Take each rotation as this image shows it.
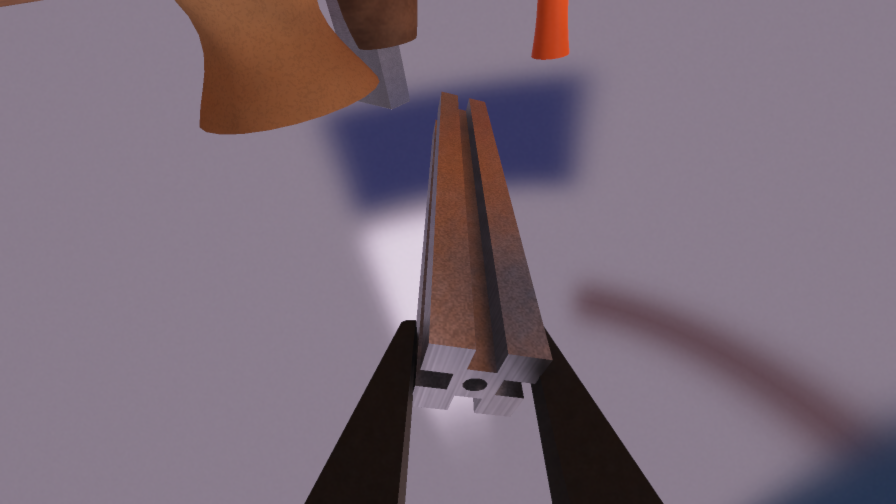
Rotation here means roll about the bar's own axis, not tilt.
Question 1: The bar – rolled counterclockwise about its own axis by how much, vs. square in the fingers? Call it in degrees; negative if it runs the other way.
-12.8
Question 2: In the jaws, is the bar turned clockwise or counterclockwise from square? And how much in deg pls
Clockwise, 12.8°
